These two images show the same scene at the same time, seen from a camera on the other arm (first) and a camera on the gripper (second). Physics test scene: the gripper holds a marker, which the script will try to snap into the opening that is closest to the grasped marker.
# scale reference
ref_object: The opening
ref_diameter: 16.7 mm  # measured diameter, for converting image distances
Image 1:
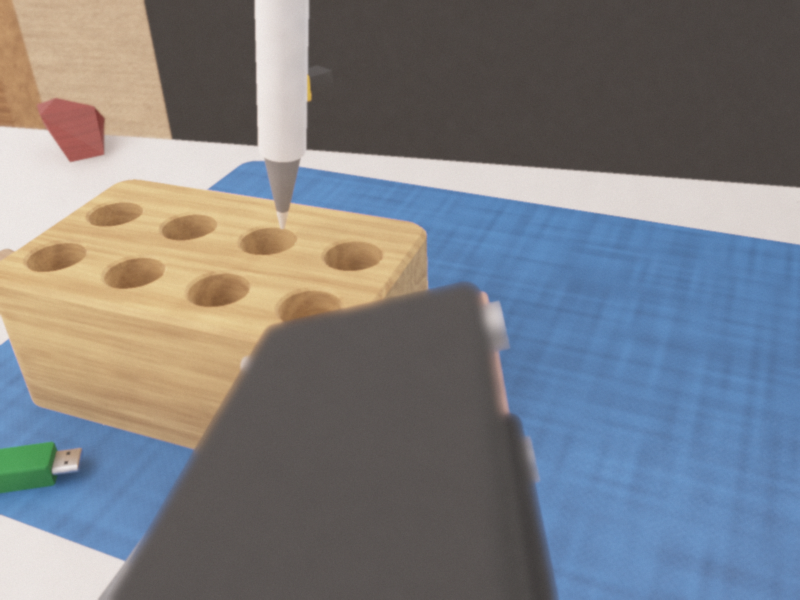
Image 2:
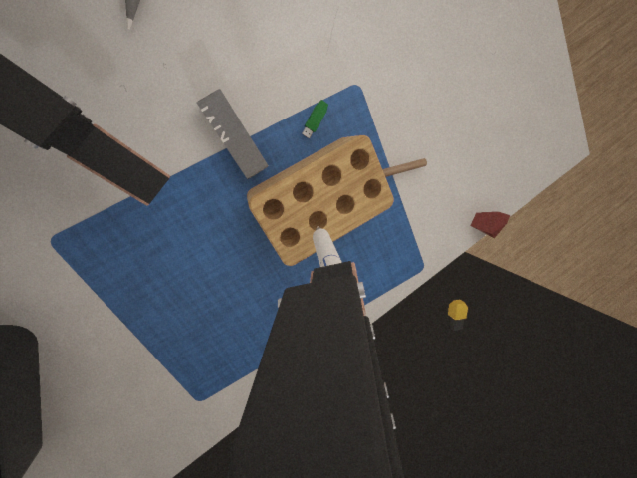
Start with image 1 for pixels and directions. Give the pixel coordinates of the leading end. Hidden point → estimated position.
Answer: [282, 227]

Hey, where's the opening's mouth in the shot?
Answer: [268, 239]

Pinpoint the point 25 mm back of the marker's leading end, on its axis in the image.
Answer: [282, 152]

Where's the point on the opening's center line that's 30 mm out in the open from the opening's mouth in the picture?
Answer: [254, 143]

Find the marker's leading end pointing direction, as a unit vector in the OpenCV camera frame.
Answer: [-0.09, 0.76, 0.64]

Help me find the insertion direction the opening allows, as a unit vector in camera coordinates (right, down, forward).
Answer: [0.04, 0.83, 0.56]

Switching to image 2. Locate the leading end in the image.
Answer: [317, 227]

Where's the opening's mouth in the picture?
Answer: [318, 221]

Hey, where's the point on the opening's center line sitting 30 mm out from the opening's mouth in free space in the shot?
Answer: [328, 230]

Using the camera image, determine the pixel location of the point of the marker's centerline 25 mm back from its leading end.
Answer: [320, 236]

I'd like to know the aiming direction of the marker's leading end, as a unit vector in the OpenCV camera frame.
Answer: [-0.10, -0.32, 0.94]

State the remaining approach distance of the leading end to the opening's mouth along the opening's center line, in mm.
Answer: 3 mm

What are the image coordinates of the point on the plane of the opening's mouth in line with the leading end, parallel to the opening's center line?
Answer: [316, 226]

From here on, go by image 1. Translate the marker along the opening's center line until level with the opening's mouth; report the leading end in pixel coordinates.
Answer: [283, 235]

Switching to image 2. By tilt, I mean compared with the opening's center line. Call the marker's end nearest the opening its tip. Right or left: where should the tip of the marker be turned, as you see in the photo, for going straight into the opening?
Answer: left

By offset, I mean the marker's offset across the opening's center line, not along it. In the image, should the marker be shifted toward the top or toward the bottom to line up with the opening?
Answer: Toward the top

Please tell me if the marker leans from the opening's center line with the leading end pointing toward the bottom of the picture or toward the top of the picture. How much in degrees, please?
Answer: 1° up

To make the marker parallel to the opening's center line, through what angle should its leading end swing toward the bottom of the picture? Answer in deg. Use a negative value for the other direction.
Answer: 1
